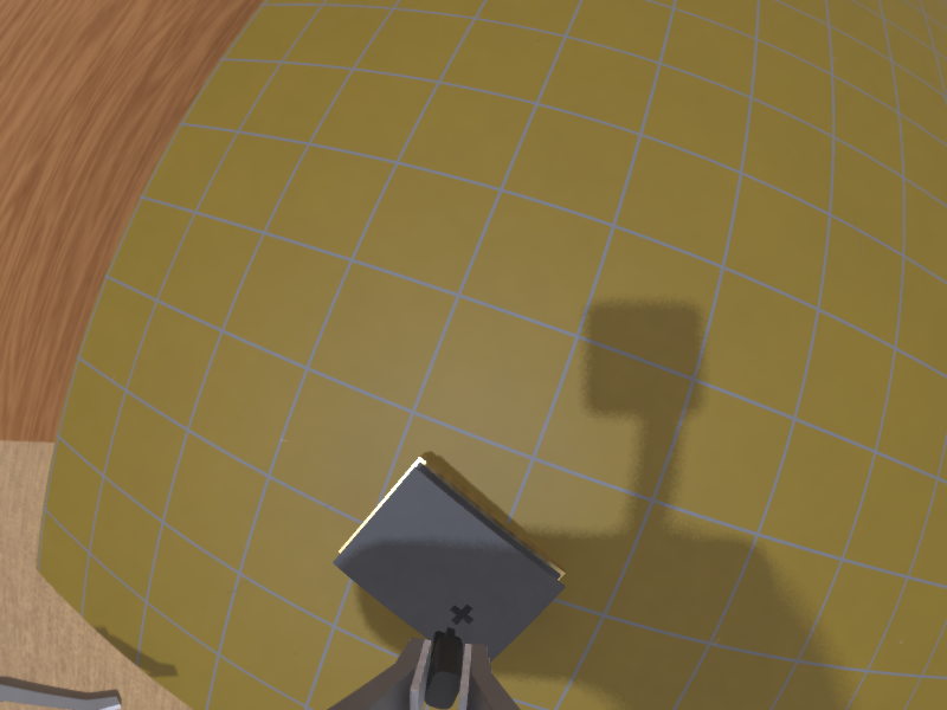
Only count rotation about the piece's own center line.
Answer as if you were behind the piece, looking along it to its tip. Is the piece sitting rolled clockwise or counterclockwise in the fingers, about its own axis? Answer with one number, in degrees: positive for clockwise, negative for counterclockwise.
15.2
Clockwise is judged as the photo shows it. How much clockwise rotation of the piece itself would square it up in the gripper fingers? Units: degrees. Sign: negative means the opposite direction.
-15.2
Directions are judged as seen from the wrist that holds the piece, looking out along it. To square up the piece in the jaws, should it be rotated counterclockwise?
Yes
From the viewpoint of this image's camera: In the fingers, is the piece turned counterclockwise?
No
